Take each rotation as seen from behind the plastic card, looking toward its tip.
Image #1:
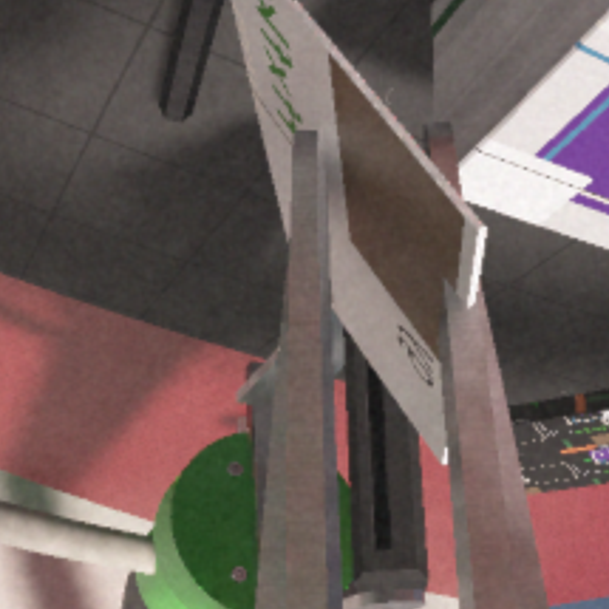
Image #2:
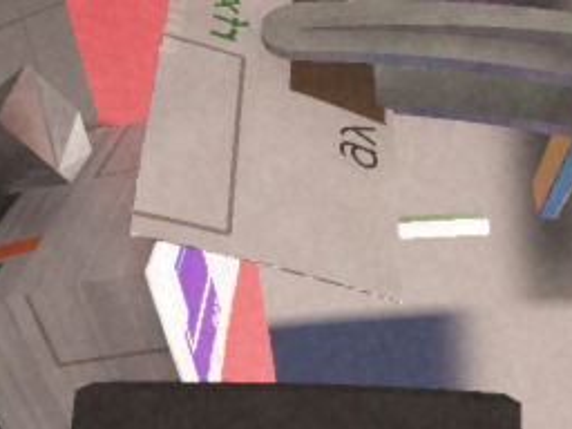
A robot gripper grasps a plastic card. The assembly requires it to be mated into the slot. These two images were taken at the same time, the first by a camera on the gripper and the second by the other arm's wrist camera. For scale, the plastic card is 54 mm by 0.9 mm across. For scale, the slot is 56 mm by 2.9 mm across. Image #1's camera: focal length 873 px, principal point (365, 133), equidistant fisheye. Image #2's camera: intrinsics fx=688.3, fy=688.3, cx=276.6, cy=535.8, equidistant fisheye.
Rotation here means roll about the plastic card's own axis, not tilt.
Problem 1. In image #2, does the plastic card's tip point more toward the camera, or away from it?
toward

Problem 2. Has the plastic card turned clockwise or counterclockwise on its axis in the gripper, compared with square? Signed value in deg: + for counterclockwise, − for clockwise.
30

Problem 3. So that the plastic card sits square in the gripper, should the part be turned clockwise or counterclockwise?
clockwise
